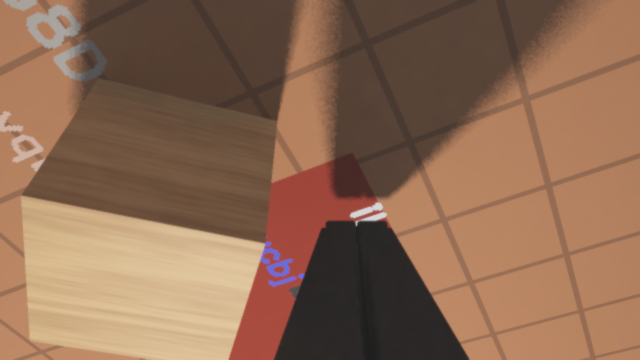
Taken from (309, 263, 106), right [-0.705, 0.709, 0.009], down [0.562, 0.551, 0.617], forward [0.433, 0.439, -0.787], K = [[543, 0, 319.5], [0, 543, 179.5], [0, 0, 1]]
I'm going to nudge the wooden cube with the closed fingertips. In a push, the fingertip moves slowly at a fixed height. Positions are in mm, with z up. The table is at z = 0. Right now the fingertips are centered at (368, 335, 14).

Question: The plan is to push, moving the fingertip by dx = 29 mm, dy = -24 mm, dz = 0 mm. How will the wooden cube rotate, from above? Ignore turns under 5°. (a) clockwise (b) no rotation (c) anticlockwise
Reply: a

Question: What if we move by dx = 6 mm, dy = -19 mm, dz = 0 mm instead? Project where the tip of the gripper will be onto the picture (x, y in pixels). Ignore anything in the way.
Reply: (281, 215)

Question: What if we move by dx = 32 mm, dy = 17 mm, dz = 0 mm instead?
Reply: (311, 334)

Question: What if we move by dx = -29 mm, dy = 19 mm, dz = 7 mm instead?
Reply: (512, 244)

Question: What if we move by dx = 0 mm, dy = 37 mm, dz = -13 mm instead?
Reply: (440, 277)
